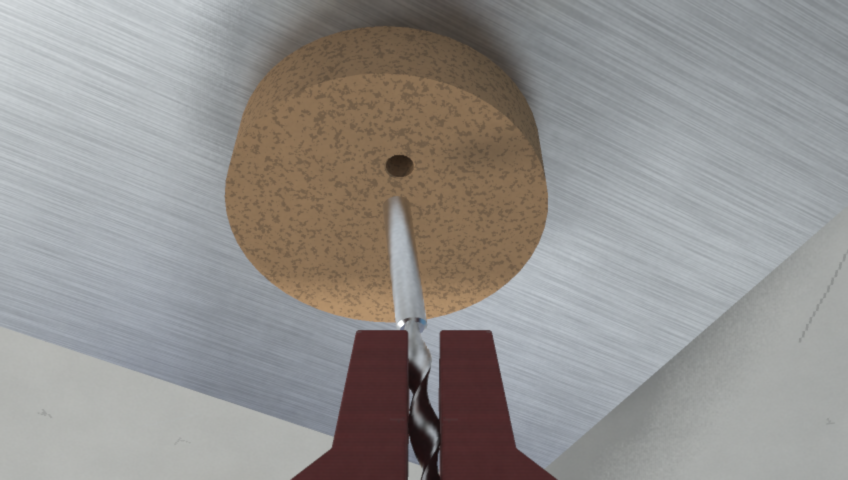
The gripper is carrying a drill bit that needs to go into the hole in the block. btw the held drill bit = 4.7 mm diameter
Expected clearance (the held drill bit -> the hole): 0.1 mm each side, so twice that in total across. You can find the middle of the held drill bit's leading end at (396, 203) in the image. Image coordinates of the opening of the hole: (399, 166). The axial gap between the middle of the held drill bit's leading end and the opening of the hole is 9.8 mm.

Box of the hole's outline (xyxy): [386, 155, 413, 177]
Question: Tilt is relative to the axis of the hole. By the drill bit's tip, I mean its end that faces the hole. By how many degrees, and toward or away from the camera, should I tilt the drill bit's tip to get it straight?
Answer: 7 degrees, away from the camera.
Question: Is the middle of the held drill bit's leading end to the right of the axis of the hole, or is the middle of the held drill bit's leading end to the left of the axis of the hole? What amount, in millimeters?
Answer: 0 mm
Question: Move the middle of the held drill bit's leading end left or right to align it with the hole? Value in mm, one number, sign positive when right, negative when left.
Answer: 0
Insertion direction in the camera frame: [0.00, -0.67, 0.74]
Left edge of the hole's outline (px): (385, 166)
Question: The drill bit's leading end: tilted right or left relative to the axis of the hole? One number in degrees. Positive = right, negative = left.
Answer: -7
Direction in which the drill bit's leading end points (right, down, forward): [-0.11, -0.75, 0.65]
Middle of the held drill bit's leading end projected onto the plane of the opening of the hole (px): (397, 168)
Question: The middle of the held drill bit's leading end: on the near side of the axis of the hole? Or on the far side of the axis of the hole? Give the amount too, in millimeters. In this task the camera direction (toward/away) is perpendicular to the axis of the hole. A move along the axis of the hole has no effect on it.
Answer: 0 mm
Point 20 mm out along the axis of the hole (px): (397, 241)
